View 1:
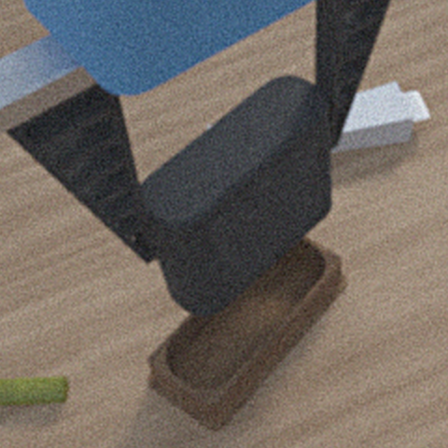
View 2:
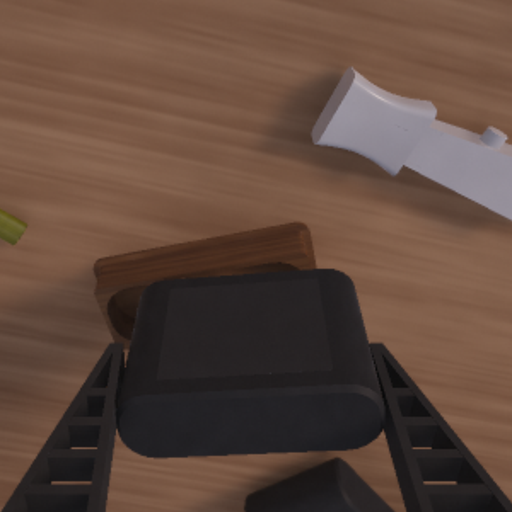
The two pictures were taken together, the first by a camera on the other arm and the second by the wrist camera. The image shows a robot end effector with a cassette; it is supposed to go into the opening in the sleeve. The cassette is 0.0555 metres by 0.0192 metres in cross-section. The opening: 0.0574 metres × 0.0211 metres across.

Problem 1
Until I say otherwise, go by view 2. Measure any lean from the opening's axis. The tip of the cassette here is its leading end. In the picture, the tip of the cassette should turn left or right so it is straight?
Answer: left
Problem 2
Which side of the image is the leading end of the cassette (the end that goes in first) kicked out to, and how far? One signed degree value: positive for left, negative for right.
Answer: -2°
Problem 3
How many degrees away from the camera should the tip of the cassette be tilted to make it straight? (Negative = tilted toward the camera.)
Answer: -2°
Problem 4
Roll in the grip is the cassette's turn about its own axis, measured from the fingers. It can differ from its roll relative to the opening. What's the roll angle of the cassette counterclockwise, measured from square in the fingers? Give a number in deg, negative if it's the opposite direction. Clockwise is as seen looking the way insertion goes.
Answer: 7
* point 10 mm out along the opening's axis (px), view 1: (245, 288)
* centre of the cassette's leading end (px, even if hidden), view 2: (246, 301)
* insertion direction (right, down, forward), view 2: [0.02, -0.53, 0.85]
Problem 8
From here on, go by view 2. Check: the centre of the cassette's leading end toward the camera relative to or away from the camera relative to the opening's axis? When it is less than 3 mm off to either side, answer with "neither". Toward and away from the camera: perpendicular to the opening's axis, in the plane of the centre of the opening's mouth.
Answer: toward
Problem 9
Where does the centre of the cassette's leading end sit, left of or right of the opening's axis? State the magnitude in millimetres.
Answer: right, 11 mm
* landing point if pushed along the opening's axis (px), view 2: (245, 276)
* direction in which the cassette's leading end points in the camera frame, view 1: [0.06, 0.49, 0.87]
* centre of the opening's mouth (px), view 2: (207, 304)
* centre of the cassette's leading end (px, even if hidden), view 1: (252, 245)
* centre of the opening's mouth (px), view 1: (247, 308)
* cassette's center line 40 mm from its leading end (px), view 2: (248, 424)
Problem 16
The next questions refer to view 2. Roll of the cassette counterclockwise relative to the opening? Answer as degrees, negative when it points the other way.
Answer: -6
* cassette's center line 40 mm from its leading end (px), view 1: (234, 146)
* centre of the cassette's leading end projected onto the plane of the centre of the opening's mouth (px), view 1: (254, 266)
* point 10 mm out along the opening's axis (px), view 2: (206, 328)
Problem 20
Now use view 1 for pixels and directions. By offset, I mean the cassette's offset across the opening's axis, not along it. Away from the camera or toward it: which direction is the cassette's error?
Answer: Away from the camera.
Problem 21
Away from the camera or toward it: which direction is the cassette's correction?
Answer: Toward the camera.
